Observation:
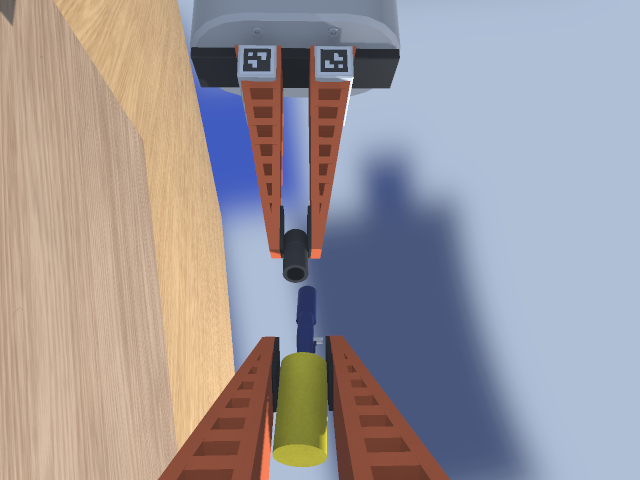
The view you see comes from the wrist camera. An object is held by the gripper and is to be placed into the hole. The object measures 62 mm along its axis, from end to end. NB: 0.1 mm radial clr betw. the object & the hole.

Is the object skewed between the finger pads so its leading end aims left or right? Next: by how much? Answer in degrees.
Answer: right, 3 degrees
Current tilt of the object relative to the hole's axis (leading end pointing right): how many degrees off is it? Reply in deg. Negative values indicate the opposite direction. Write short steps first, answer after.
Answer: Leading end at (307, 291)
50 mm back along its center line: (301, 416)
If it were straight, that would be at (310, 416)
The difference has a component of 8.8 px left
At about 3.3 px/mm, that's 8.8 / 3.3 = 2.7 mm
Its rear end leans asin(2.7 / 50) = 3° that way, so its leading end points right
Final answer: 3
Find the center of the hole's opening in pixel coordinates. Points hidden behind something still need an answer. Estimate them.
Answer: (295, 274)
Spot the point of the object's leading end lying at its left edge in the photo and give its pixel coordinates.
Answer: (298, 291)
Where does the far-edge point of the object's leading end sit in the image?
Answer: (307, 297)
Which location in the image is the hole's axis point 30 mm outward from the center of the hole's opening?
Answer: (295, 335)
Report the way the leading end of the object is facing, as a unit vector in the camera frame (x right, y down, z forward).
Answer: [0.04, -0.66, 0.75]
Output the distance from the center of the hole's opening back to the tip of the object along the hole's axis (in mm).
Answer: 10.1 mm
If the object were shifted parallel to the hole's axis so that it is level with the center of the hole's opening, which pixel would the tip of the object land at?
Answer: (307, 273)
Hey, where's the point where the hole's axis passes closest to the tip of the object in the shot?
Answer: (295, 292)
